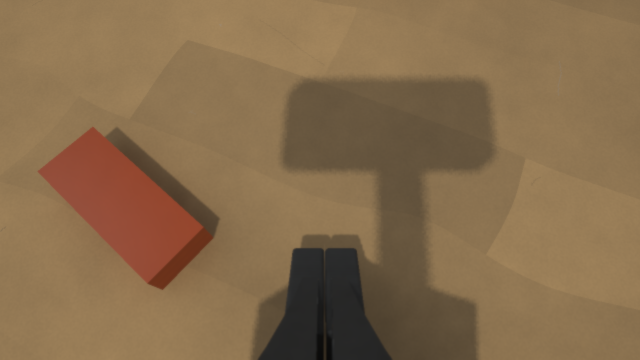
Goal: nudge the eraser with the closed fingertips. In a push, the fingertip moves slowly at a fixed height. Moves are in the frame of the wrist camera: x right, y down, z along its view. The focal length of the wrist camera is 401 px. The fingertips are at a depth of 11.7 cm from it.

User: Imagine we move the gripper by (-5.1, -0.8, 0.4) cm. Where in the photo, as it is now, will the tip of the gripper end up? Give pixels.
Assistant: (155, 240)

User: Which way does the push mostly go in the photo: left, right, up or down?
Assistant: left

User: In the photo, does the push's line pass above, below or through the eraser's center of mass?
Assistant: Below it

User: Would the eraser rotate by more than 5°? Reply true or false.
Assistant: true

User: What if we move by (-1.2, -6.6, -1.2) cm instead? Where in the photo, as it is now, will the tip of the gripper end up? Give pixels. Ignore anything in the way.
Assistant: (277, 29)

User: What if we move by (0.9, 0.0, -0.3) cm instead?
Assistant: (358, 273)
